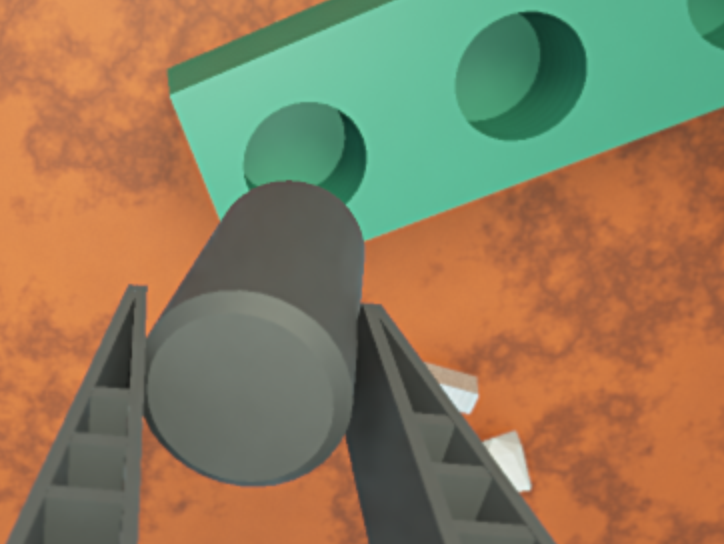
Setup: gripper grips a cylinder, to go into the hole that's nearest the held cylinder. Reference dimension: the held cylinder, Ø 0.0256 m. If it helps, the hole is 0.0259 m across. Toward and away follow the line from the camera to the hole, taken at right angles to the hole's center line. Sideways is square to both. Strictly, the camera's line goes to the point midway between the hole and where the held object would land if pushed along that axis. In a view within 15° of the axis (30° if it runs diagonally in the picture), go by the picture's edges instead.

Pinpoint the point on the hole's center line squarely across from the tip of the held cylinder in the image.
[339, 211]

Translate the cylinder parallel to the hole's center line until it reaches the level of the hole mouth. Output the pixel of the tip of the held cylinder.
[264, 194]

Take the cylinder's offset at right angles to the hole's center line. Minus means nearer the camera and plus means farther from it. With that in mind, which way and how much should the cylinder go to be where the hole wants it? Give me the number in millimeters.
-1.6 mm

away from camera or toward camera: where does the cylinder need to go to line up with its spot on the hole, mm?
toward camera, 1.6 mm

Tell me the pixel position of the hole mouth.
[304, 163]

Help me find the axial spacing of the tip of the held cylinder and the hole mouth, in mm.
36.9 mm

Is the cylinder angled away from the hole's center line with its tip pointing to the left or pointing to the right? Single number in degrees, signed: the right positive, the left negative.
12

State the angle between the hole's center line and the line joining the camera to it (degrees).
16 degrees

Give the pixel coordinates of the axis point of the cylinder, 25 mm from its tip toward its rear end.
[272, 299]

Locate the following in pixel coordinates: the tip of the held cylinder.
[289, 249]

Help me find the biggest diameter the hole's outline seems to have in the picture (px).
126 px

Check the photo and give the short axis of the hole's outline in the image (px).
117 px

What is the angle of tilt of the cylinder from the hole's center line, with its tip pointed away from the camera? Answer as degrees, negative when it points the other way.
8

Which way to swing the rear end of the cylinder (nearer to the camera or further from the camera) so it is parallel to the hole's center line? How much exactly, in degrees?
Further, 8 degrees
